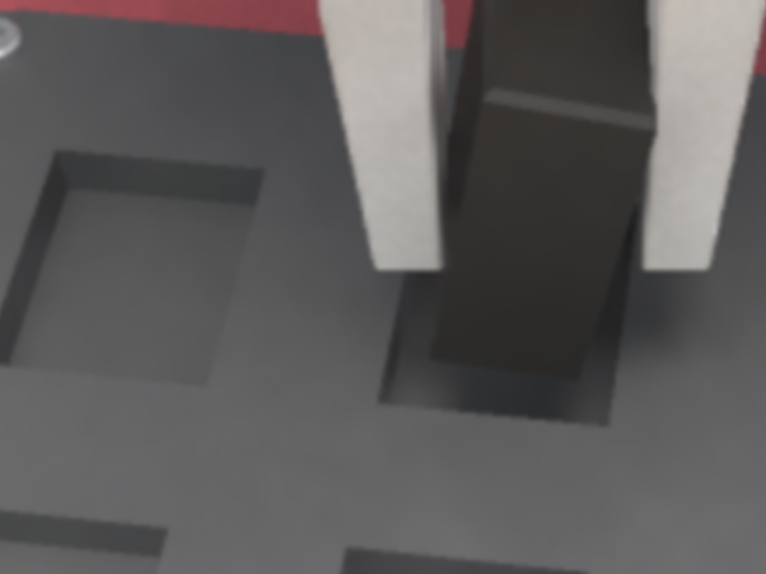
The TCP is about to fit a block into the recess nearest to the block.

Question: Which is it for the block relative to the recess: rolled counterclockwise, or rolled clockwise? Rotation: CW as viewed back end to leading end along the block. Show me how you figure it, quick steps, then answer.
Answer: Across its leading end, its midline runs from (439, 285) to (568, 305)
Matched to the recess, that would run from (440, 279) to (567, 311)
So it's rolled about 7° counterclockwise
Answer: Counterclockwise
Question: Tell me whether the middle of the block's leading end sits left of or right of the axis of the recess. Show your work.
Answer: Leading end at (504, 295), recess at (512, 300)
Gap along the axis ≈ 4.1 mm
Pushed straight in, it lands at (505, 334)
Its miss has a component of 8.0 px left
Scale that way ≈ 13.17 px/mm
Offset = 8.0 / 13.17 = 0.6 mm
Answer: Left
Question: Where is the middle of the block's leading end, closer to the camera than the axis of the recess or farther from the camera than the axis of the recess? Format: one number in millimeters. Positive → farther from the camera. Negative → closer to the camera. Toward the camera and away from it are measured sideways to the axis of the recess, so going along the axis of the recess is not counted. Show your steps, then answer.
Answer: Leading end at (504, 295), recess at (512, 300)
Gap along the axis ≈ 4.1 mm
Pushed straight in, it lands at (505, 334)
Its miss has a component of 33.8 px closer to the camera
Scale that way ≈ 10.18 px/mm
Offset = 33.8 / 10.18 = 3.3 mm
Answer: -3.3
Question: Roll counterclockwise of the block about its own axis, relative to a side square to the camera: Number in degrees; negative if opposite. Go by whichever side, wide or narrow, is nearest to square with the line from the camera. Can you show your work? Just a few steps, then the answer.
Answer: Across its leading end, its midline runs from (439, 285) to (568, 305)
Square to the camera, that would run from (440, 277) to (567, 313)
So it's rolled about 10° counterclockwise
Answer: 10
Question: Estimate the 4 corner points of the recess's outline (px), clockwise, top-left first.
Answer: (423, 183), (639, 203), (609, 427), (376, 403)
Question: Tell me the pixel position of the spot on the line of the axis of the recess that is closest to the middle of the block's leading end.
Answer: (511, 260)
